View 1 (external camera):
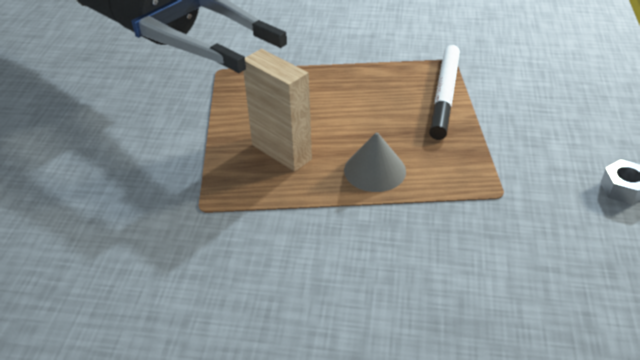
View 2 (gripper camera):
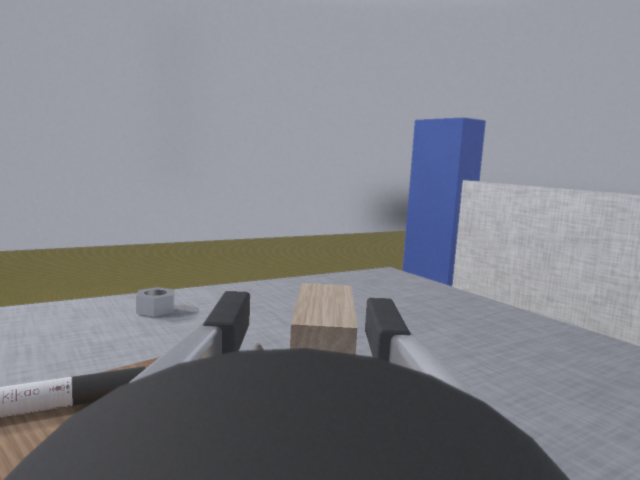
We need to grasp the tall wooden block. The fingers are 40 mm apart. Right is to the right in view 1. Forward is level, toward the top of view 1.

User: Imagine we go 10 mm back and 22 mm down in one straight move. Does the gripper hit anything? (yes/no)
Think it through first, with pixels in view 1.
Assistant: Path of the gripper's tip: (263, 52) to (264, 81)
Height above the table: 93 mm to 72 mm
Nothing is in the way.
Answer: no
